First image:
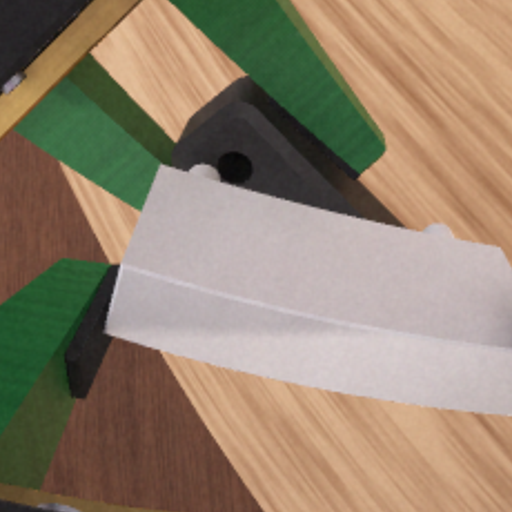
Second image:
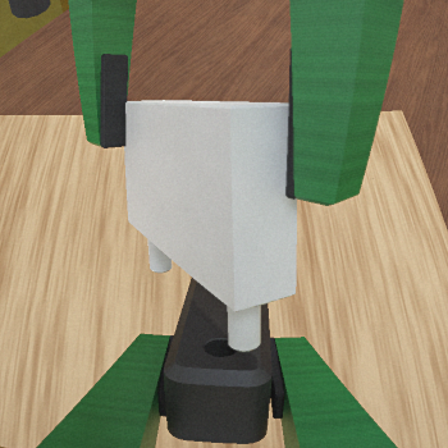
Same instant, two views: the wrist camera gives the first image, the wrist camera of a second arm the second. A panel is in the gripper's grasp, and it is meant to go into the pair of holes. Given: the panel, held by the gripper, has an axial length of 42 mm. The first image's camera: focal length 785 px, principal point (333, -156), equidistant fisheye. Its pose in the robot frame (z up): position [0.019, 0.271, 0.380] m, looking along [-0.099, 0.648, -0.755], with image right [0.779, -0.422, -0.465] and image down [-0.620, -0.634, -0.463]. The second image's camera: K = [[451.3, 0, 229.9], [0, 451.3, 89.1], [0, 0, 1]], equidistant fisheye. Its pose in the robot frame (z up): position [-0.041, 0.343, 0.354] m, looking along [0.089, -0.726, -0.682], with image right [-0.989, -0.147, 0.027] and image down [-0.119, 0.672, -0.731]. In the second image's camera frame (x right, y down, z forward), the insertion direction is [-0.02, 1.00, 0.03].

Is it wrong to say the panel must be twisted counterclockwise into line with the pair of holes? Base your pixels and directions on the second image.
Yes
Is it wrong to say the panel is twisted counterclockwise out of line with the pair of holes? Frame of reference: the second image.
No
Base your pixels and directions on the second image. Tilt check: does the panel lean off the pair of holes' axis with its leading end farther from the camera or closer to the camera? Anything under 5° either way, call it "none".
none
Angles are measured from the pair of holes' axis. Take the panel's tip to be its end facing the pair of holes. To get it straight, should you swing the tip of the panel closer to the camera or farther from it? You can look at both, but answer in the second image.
farther
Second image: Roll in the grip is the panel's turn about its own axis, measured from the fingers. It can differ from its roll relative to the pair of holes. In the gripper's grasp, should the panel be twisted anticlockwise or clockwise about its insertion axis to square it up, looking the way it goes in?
Anticlockwise
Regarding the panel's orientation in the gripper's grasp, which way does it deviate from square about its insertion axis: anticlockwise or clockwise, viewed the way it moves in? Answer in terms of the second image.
Clockwise
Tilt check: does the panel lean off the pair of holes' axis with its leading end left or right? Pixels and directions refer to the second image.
right
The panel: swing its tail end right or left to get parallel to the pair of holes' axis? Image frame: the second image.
right
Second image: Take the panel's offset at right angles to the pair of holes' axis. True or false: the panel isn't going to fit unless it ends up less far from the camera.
False
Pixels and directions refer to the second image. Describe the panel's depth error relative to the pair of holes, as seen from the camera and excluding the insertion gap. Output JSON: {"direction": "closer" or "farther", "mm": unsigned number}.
{"direction": "closer", "mm": 5}
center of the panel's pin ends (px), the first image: (321, 209)
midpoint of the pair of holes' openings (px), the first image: (315, 248)
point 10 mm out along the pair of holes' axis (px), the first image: (314, 278)
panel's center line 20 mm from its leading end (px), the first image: (327, 270)
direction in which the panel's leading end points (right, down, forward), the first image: [-0.05, 0.00, 1.00]
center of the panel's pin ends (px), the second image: (195, 301)
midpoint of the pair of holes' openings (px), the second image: (227, 296)
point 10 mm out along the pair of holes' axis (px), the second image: (227, 255)
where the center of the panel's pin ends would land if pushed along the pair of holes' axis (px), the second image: (195, 307)
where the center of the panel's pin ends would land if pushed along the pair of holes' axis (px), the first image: (322, 206)
